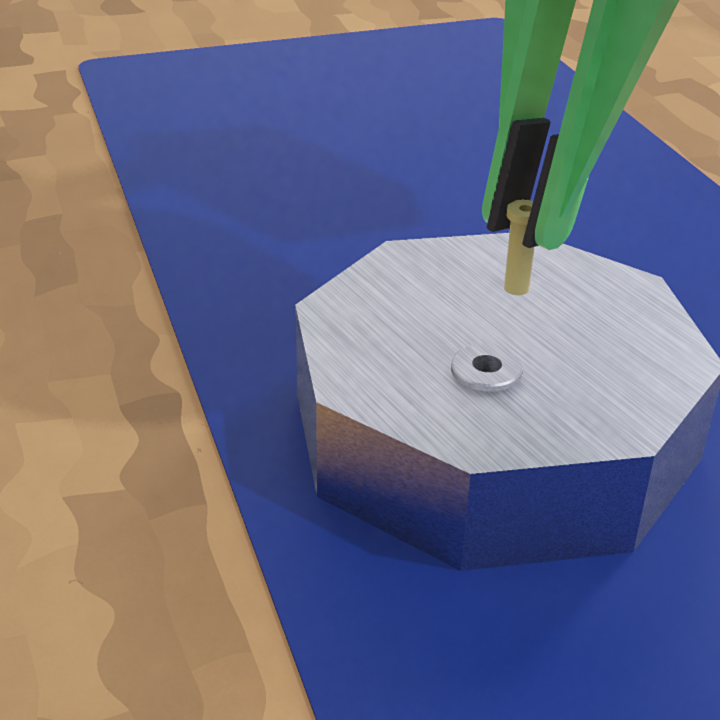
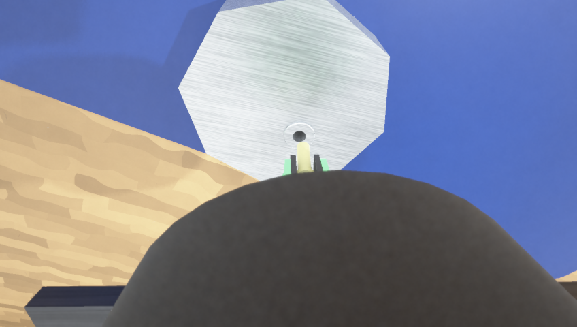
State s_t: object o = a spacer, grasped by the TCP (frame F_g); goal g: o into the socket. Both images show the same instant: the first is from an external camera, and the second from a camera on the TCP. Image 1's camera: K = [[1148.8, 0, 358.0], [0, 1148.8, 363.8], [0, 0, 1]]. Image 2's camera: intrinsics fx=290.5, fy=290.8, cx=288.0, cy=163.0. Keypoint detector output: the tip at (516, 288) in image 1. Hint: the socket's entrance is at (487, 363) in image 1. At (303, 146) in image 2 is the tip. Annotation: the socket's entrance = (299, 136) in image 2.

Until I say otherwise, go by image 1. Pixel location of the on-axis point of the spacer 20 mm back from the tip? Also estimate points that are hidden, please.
(525, 214)
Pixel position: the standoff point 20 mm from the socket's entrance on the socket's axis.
(494, 294)
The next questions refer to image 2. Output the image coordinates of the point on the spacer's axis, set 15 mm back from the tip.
(304, 167)
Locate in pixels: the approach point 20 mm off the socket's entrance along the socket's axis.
(300, 159)
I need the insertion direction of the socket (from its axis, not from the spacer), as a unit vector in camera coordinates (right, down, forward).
[-0.01, -0.65, 0.76]
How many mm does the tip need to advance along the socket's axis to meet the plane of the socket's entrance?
19 mm
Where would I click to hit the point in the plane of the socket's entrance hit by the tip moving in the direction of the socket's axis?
(301, 125)
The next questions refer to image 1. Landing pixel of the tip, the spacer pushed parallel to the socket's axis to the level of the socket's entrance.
(509, 353)
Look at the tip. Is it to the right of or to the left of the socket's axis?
right
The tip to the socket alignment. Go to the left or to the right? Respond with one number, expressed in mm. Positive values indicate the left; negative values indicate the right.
+5
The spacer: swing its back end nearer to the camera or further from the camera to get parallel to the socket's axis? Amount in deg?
0 degrees
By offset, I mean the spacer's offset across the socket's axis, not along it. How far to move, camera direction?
5 mm toward the camera.
